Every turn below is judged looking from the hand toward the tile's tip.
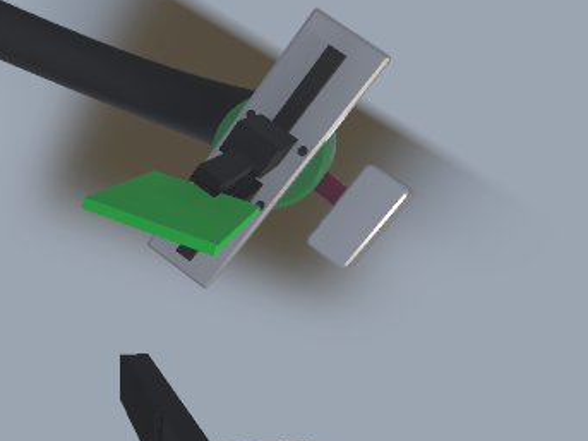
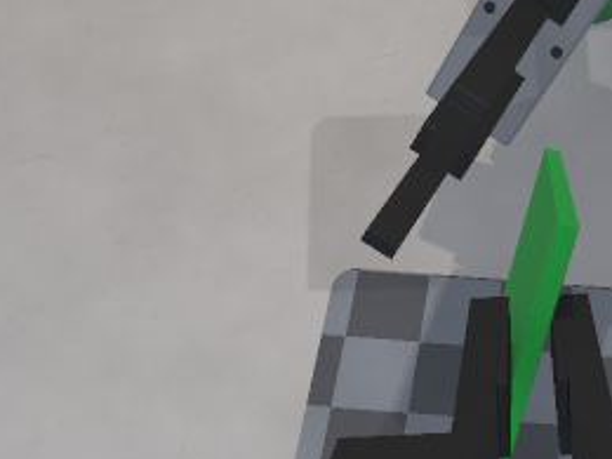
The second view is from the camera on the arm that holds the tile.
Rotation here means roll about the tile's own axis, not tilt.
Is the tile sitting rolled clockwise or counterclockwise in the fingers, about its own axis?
clockwise
